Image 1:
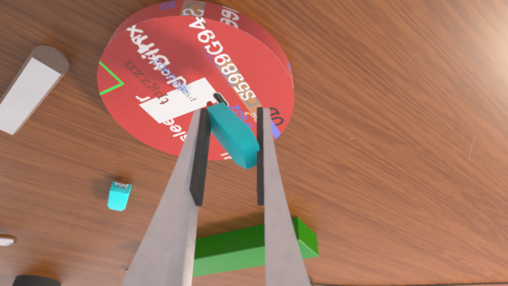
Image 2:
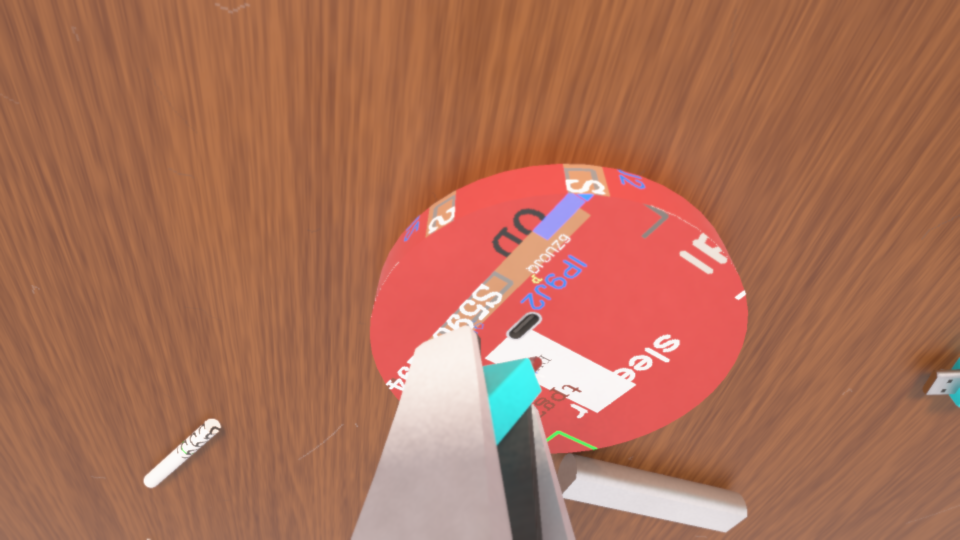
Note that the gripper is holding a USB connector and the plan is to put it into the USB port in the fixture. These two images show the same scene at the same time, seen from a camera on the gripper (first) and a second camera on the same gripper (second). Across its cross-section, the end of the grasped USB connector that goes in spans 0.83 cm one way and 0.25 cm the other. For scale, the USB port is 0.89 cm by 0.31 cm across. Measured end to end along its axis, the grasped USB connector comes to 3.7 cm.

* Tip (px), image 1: [210, 109]
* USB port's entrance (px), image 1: [220, 100]
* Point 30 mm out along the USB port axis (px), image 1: [213, 156]
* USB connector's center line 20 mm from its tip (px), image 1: [230, 132]
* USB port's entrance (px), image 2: [523, 326]
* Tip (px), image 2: [525, 363]
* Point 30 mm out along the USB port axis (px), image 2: [530, 446]
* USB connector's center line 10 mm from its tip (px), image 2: [505, 384]
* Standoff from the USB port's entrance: 7 mm
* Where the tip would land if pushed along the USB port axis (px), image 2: [524, 338]
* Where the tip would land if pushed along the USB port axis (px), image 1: [212, 97]
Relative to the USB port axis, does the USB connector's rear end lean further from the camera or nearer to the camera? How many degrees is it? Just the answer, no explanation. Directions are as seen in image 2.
23° nearer
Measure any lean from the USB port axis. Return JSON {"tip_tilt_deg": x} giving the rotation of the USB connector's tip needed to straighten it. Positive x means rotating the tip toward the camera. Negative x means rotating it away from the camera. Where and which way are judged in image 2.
{"tip_tilt_deg": 23}
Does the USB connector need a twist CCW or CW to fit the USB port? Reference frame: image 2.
It needs a 25° twist CCW.
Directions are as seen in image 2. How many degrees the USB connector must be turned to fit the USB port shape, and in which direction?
25° counterclockwise
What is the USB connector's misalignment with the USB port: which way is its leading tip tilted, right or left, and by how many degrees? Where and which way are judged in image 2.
Right, 25 degrees
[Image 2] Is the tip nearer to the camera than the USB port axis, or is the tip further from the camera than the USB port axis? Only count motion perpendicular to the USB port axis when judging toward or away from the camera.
Further
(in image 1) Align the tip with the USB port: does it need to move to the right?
Yes
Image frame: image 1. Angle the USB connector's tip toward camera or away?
toward
